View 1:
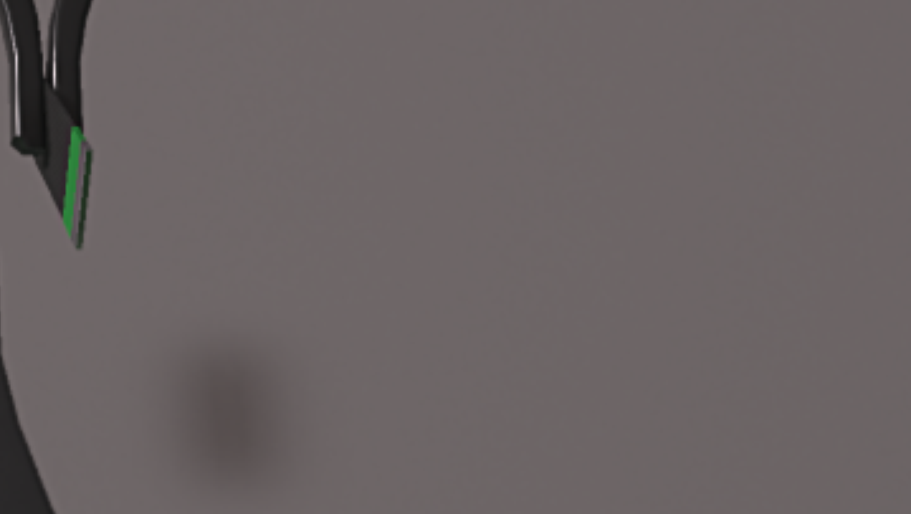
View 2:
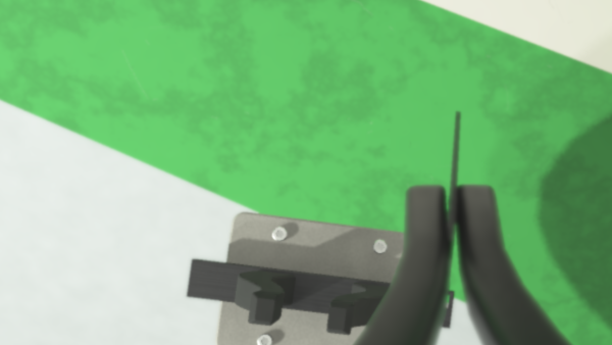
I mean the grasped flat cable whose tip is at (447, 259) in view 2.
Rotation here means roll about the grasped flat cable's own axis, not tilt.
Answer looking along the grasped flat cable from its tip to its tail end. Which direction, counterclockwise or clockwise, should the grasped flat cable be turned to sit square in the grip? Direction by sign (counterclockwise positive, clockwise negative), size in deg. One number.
-4
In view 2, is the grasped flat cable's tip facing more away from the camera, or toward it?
away
